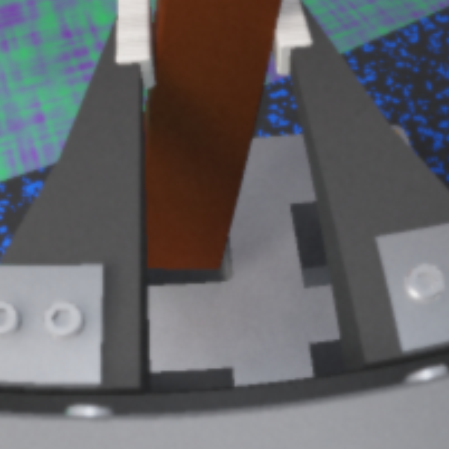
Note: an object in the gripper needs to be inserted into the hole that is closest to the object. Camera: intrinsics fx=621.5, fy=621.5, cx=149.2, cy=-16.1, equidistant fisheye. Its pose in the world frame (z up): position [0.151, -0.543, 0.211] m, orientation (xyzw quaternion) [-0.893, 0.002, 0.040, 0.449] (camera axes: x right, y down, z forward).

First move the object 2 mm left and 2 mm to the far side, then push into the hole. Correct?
Not yet. That move goes the wrong way. Swing the object's top 9° left and 10° to the near side, pivoting on its tip. Move the object 2 mm right and 2 mm to the far side. Then push it straight in.
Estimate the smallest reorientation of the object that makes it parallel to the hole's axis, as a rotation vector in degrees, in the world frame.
[11, -9, 0]
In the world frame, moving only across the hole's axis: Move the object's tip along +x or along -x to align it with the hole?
+x
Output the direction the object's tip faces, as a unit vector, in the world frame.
[-0.15, -0.19, -0.97]
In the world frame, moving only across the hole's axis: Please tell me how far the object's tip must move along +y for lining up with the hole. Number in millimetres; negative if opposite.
2
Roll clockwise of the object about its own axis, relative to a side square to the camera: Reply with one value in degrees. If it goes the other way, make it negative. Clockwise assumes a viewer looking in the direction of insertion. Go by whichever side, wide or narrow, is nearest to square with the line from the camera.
-10
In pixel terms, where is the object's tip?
[175, 246]
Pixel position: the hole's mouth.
[184, 253]
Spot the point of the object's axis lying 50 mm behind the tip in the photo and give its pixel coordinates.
[203, 80]
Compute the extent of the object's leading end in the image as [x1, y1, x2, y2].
[132, 222, 220, 270]
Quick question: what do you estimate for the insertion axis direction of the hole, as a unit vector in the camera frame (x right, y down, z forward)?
[0.07, 0.80, 0.59]
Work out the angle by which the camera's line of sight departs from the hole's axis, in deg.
29°
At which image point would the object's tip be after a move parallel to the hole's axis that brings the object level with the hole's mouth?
[177, 261]
